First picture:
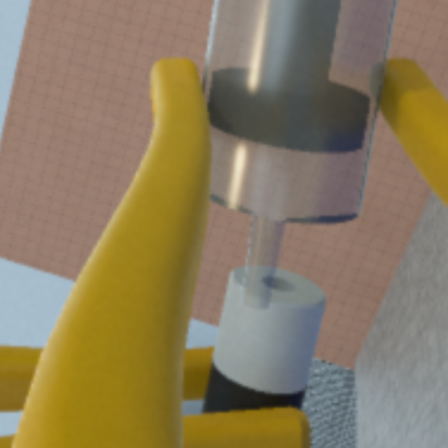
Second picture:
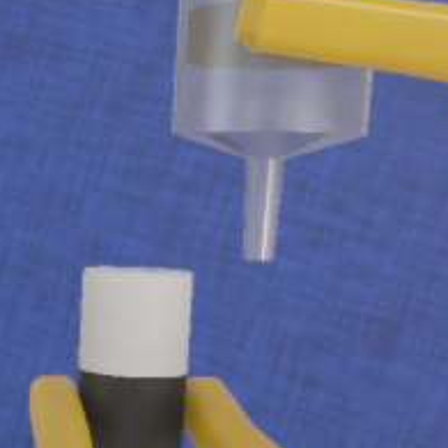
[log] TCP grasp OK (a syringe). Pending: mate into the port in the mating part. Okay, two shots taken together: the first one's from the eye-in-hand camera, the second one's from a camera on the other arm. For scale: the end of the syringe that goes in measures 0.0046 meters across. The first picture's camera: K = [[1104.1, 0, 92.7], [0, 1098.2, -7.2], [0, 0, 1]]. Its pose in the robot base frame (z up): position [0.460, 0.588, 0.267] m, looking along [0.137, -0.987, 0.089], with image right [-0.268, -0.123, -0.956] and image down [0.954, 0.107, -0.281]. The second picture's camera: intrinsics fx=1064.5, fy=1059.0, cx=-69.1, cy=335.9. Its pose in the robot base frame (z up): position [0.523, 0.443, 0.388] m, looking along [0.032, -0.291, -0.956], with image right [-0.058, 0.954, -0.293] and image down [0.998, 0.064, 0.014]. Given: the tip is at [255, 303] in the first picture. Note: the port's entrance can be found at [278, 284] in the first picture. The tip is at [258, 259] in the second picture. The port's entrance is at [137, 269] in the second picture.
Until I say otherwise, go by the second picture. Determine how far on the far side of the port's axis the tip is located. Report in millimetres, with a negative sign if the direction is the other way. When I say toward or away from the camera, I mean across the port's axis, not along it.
-5.1
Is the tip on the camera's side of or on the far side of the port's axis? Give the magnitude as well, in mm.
camera's side, 5.1 mm
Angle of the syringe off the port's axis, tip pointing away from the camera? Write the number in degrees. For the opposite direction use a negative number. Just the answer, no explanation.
3
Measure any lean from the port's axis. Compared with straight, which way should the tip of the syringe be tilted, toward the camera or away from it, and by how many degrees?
Toward the camera, 3°
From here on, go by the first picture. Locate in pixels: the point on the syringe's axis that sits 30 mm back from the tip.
[290, 89]
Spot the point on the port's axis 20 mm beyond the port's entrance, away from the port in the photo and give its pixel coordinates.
[306, 156]
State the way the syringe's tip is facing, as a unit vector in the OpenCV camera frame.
[-0.13, 0.98, 0.13]
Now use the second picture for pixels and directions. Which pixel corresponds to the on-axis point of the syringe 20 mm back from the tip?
[269, 99]
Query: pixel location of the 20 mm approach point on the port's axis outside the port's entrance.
[145, 120]
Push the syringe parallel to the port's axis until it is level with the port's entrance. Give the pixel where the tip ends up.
[257, 276]
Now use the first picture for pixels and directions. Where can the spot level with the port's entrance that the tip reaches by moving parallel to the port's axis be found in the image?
[252, 319]
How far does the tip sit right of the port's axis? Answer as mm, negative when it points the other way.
-2.6
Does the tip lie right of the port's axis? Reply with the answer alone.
no
